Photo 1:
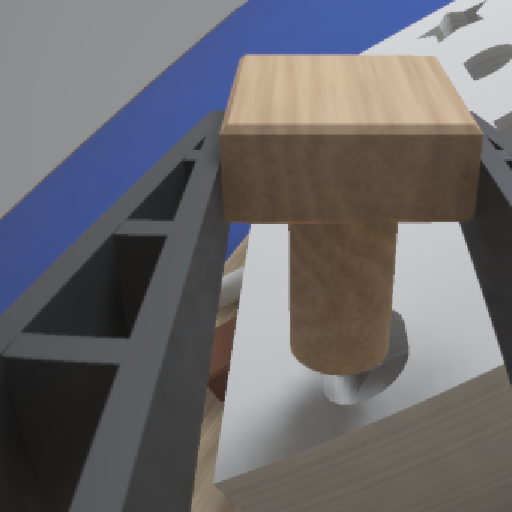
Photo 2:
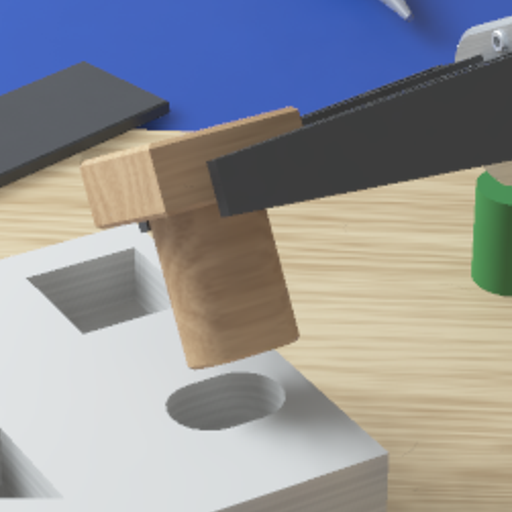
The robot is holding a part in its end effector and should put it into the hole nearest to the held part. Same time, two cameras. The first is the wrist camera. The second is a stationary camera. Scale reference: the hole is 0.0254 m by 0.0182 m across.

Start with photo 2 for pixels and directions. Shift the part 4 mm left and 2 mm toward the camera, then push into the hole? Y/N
No. Swing the part's top 15° right and 28° toward the camera, pivoting on its bottom. Then make that move, and push it straight in.
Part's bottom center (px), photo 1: (338, 334)
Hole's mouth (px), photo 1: (364, 354)
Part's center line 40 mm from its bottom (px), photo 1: (344, 124)
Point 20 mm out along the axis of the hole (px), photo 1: (310, 279)
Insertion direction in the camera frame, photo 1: [0.52, 0.79, 0.32]
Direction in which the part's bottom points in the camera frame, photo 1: [0.00, 0.92, 0.39]
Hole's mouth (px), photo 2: (225, 400)
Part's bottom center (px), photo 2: (245, 354)
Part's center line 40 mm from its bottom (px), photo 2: (194, 164)
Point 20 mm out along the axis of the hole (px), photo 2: (225, 317)
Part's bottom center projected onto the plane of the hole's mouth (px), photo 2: (244, 395)
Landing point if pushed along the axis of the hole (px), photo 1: (364, 369)
